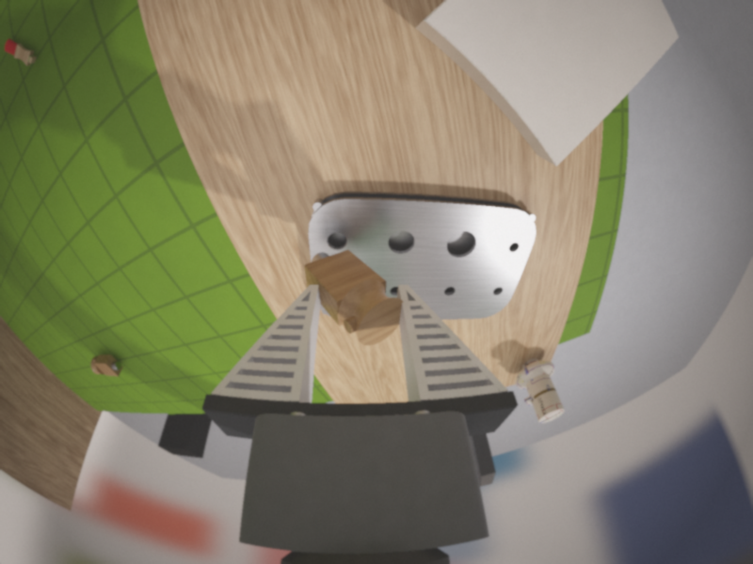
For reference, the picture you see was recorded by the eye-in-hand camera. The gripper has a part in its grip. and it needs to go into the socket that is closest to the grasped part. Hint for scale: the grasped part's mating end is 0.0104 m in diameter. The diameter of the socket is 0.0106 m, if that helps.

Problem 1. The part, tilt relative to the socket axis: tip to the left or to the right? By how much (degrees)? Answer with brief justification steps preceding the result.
Tip at (319, 260)
50 mm back along its center line: (378, 318)
If it were straight, that would be at (307, 335)
The difference has a component of 69.2 px to the right
At about 2.55 px/mm, that's 69.2 / 2.55 = 27.1 mm
Its rear end leans asin(27.1 / 50) = 33° that way, so its tip points to the left
Final answer: left, 33°
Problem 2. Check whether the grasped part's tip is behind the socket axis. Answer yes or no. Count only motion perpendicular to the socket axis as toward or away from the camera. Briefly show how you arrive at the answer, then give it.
Tip at (319, 260), socket at (337, 241)
Gap along the axis ≈ 14.1 mm
Pushed straight in, it lands at (322, 246)
Its miss has a component of 6.7 px away from the viewer
Scale that way ≈ 1.55 px/mm
Offset = 6.7 / 1.55 = 4.3 mm
Final answer: yes
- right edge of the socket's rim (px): (346, 243)
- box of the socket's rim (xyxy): [327, 233, 346, 249]
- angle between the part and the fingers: 34°
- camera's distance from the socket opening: 16.0 cm
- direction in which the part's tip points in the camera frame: [-0.59, -0.51, 0.62]
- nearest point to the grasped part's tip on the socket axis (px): (335, 255)
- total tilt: 34°
